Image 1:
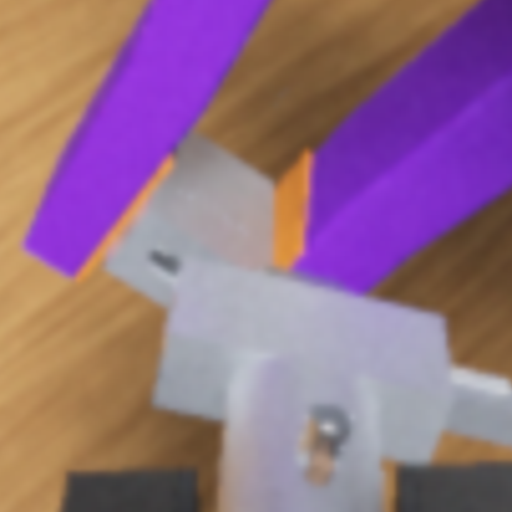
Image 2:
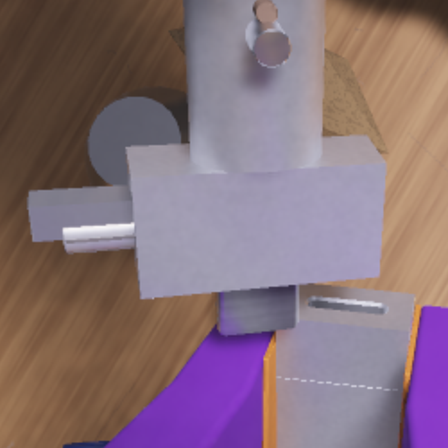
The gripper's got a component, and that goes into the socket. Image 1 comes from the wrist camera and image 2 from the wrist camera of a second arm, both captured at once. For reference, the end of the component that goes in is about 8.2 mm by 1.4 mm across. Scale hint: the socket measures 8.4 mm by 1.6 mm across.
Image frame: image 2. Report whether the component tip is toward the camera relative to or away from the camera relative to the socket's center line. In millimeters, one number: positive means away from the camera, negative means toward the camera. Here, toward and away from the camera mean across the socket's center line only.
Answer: -5
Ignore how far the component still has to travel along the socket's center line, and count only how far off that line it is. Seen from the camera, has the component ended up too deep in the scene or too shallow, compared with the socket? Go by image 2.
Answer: Too shallow
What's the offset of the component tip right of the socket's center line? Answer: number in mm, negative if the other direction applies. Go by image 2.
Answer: -9
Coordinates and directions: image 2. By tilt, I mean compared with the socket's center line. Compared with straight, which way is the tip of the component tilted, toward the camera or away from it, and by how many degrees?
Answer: Toward the camera, 2°
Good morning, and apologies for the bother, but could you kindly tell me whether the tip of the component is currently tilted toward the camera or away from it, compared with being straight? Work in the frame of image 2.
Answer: Toward
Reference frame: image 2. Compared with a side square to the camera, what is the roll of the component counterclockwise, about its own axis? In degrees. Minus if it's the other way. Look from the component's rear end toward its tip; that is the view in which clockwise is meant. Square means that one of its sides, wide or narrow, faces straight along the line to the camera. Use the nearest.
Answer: 10
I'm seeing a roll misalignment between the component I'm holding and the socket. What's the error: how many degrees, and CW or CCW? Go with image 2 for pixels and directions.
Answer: 22° CCW
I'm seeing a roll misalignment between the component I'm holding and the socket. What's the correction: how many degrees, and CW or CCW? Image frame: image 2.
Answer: 22° CW
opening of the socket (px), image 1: (189, 279)
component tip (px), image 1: (303, 279)
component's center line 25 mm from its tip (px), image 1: (302, 447)
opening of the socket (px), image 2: (347, 305)
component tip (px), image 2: (258, 328)
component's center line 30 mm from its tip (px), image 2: (255, 36)
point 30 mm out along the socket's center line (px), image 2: (357, 28)
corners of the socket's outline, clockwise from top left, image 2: (310, 297), (386, 305), (384, 313), (307, 305)
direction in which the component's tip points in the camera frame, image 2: [-0.07, 0.85, 0.52]
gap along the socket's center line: 0 mm
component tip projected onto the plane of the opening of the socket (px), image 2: (258, 330)
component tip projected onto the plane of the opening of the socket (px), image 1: (303, 278)
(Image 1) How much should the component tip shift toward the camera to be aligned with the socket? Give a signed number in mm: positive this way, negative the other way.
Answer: -1
